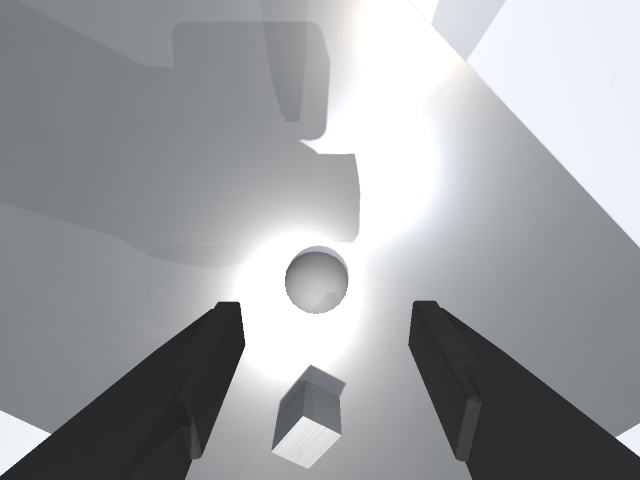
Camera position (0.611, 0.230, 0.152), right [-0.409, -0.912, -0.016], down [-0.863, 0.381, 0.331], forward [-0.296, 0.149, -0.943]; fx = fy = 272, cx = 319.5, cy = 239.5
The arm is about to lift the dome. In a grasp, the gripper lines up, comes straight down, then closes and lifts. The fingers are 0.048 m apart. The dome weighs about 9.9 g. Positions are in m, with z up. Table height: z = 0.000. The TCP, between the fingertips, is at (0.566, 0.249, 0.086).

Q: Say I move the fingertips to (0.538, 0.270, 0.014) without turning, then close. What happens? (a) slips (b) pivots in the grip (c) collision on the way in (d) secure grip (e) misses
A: a

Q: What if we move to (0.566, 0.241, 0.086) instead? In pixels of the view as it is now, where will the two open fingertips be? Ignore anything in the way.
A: (268, 314) and (438, 313)
